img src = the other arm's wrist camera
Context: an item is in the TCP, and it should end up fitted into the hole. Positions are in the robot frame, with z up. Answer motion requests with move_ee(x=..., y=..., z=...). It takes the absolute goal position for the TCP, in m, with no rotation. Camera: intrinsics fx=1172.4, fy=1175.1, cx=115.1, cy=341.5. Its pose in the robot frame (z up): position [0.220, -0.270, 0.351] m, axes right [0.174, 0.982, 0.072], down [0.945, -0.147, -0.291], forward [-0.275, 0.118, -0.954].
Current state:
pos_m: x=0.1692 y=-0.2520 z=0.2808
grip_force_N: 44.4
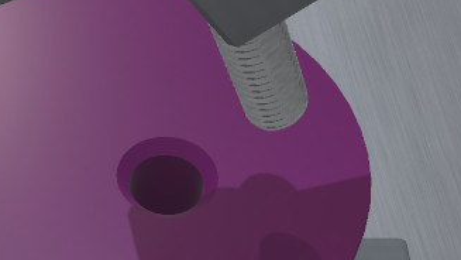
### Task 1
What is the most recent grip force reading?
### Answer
44.4 N

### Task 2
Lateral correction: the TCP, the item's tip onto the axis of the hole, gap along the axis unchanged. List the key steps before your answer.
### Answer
Now at x=0.1692 y=-0.2520 z=0.2808
Move by x=-0.0008 y=-0.0093 z=-0.0002
x: 0.1692 - 0.0008 = 0.1684
y: -0.2520 - 0.0093 = -0.2613
z: 0.2808 - 0.0002 = 0.2806
Answer: move_ee(x=0.1684, y=-0.2613, z=0.2806)
